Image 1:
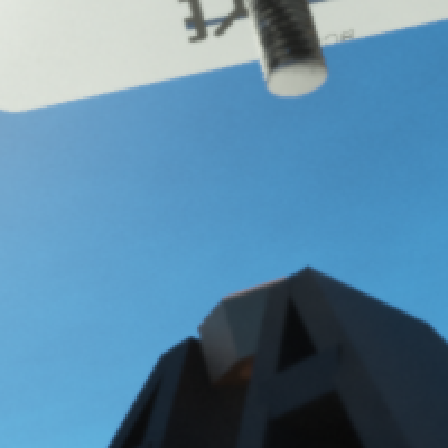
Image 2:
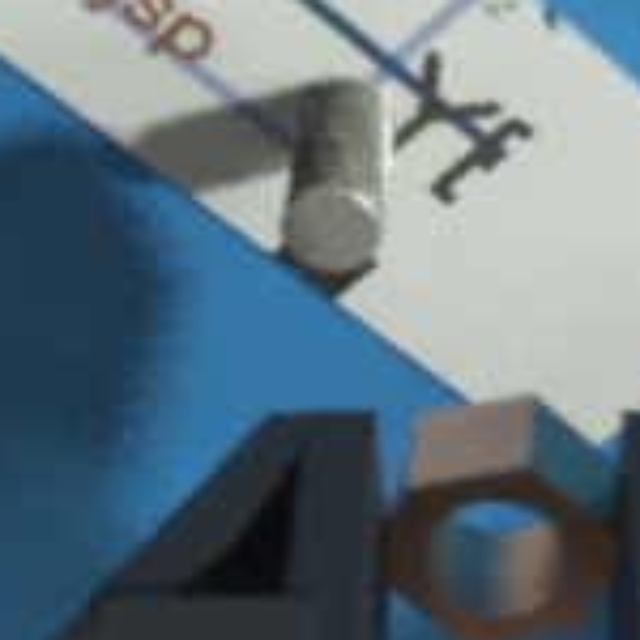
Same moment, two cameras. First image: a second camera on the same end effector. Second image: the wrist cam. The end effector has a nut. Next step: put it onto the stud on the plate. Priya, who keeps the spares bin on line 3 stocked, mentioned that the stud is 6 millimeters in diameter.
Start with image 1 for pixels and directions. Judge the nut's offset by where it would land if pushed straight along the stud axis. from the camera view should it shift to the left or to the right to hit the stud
to the right
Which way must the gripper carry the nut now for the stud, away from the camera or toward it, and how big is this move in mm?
Toward the camera, 5.6 mm.
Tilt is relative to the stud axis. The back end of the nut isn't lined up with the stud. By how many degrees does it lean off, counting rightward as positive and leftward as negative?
+5.4°
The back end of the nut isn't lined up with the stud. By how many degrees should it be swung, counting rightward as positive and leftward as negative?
-5.4°
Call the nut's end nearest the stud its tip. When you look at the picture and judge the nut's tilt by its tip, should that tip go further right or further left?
The tip should go further right.
